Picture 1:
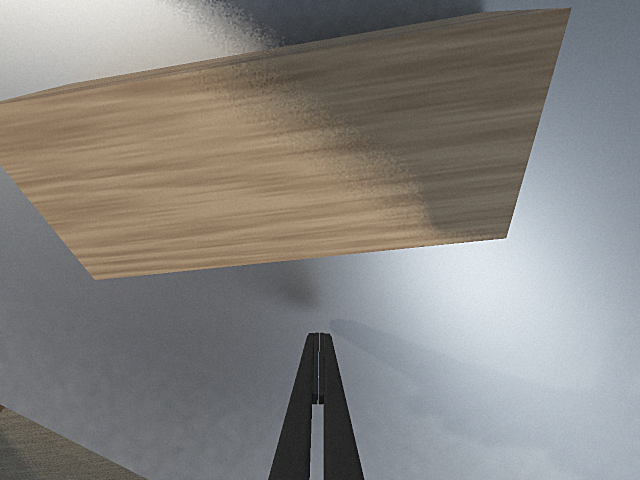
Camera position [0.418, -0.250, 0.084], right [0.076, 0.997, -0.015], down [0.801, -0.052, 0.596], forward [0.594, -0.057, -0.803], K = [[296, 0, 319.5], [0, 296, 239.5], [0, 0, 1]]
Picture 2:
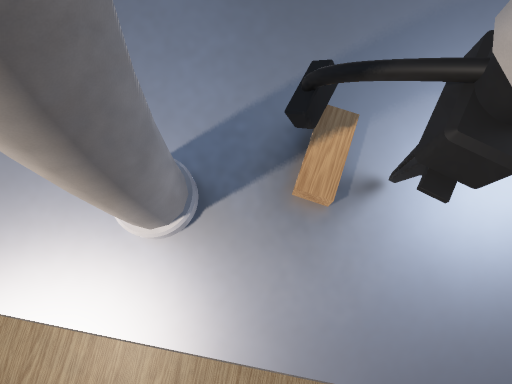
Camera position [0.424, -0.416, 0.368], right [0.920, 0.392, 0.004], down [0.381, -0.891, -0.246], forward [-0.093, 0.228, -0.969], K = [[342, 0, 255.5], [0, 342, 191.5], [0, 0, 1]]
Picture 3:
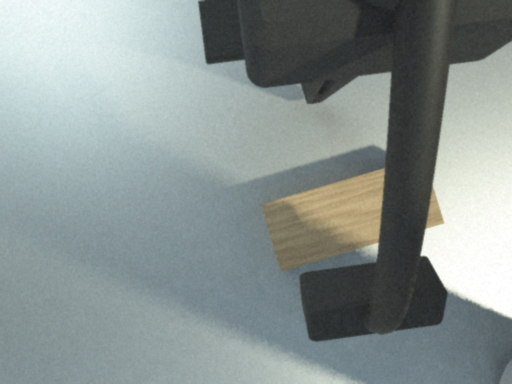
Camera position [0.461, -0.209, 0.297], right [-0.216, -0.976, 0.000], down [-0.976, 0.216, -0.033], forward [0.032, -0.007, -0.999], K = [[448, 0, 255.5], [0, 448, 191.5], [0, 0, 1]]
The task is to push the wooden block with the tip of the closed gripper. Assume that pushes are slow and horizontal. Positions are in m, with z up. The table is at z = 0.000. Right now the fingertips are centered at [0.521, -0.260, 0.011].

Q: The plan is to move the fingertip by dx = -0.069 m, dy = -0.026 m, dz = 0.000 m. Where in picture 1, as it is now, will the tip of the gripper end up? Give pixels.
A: [204, 186]

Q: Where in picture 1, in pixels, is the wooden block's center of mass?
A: [274, 156]

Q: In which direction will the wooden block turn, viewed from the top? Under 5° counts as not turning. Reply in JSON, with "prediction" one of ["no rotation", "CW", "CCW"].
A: {"prediction": "CW"}
